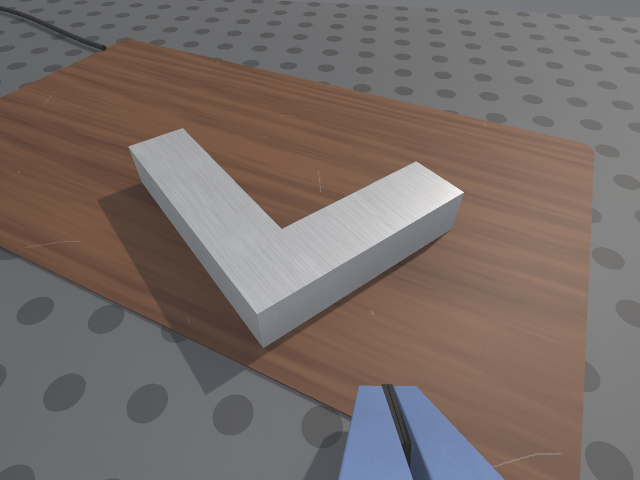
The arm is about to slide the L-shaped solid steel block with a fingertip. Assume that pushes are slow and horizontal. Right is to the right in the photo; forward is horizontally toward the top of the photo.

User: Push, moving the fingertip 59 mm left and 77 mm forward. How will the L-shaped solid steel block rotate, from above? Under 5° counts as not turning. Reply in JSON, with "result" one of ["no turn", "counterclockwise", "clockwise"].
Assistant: {"result": "clockwise"}

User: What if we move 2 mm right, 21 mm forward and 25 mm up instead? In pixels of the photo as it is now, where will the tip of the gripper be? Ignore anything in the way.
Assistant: [395, 300]

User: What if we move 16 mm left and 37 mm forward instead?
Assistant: [334, 304]

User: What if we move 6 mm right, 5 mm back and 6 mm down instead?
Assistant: [403, 418]
